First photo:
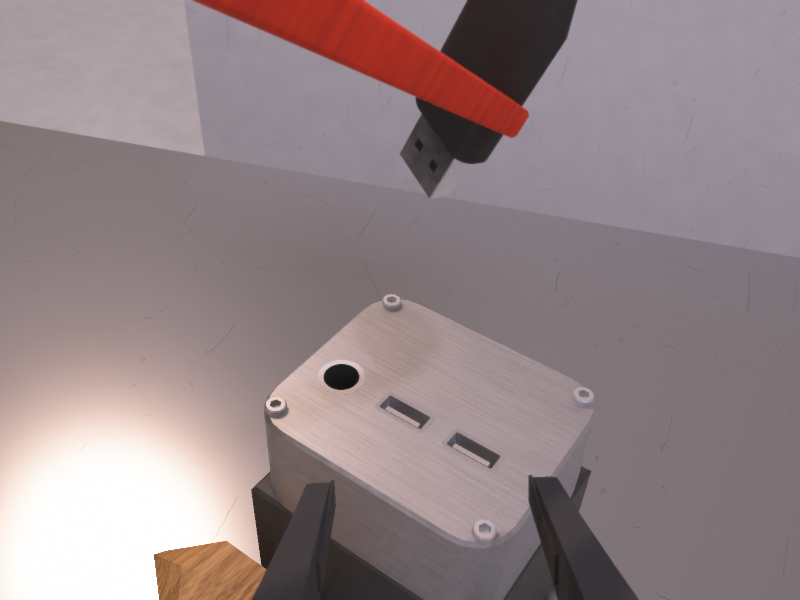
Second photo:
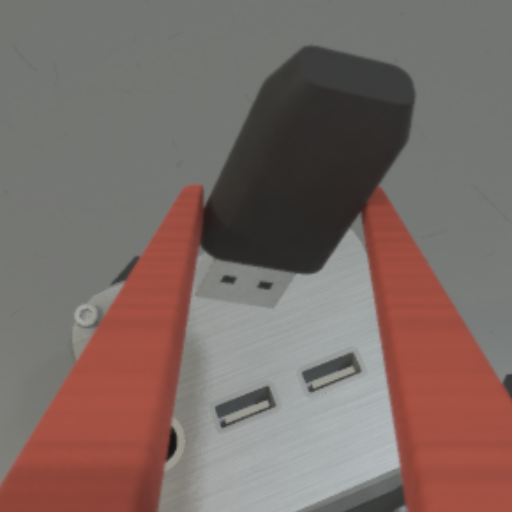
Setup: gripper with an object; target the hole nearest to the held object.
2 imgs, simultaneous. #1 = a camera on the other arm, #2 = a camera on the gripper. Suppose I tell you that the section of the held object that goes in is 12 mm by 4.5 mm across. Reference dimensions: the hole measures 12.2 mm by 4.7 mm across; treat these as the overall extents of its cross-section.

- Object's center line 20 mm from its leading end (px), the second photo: (281, 208)
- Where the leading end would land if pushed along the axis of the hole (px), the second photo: (244, 401)

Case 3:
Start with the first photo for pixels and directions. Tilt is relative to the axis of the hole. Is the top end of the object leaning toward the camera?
Yes

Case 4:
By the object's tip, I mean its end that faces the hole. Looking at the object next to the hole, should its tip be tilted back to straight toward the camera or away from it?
Its tip should be tilted back toward the camera.
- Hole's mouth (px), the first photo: (404, 412)
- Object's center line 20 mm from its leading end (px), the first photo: (470, 95)
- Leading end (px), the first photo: (422, 175)
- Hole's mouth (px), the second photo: (245, 406)

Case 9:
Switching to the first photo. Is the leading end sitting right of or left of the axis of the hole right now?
Right

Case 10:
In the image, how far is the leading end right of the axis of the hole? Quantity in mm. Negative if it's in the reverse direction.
0.7
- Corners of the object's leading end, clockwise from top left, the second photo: (194, 270), (273, 283), (274, 309), (194, 297)
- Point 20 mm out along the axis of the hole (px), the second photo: (243, 381)
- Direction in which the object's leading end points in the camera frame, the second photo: [-0.34, 0.66, 0.67]
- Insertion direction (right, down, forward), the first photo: [-0.03, 0.75, 0.66]

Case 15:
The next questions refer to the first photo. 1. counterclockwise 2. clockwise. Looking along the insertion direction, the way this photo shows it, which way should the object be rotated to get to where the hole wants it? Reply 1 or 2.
1

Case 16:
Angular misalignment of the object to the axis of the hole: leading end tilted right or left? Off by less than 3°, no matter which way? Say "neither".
Left
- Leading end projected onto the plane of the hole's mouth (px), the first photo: (407, 409)
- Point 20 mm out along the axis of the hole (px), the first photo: (408, 353)
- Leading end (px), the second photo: (234, 290)
